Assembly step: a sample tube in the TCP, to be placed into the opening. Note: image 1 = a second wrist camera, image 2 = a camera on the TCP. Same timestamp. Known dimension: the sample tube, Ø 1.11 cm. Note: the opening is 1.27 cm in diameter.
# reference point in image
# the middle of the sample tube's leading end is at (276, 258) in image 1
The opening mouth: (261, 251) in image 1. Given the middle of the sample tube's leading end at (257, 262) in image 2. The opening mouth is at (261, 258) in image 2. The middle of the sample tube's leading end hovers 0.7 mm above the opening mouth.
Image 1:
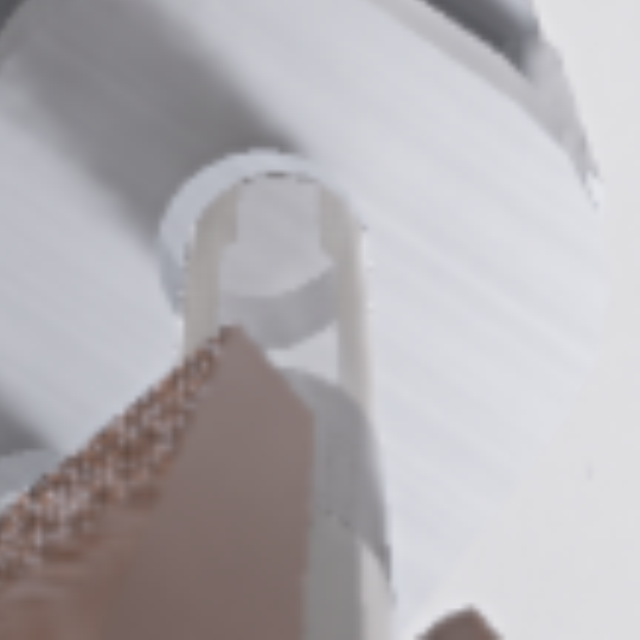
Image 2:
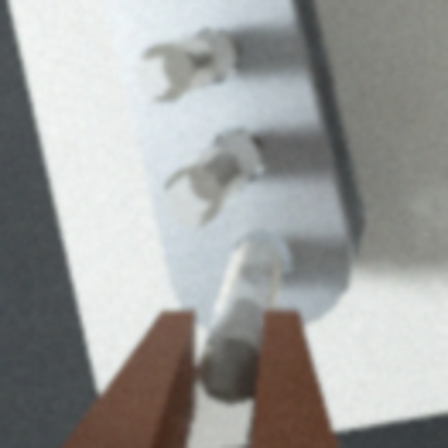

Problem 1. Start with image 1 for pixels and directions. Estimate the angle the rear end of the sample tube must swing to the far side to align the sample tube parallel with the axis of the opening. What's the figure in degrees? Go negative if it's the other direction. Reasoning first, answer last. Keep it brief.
If it were straight, the sample tube would be seen about 24° from end-on
It's seen about 17° from end-on
Its rear end leans 24 - 17 = 7° to the near side, so its tip points to the far side
Answer: 7
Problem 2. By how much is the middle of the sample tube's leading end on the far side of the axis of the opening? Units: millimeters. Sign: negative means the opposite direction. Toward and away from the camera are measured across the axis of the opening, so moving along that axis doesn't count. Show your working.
Image 1: tip at (276, 258), opening at (261, 251)
Image 2: tip at (257, 262), opening at (261, 258)
Let g be the gap along the axis, d the offset away from image 1's camera, and s the offset to the right in image 1
s ≈ 0.9 mm
In image 1 it looks 0.5 mm out along the axis: 0.4 g + 0.92 d = 0.5
In image 2 it looks -0.3 mm across the axis (right is positive): -1.0 d - 0.07 s = -0.3
Solving: g = 0.7 mm, d = 0.2 mm
Answer: 0.2
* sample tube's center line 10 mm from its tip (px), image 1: (276, 312)
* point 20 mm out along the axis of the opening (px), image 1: (271, 402)
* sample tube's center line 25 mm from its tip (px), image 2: (247, 306)
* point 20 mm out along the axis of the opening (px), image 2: (243, 288)
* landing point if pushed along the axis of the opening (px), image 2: (258, 261)
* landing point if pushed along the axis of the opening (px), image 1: (276, 253)
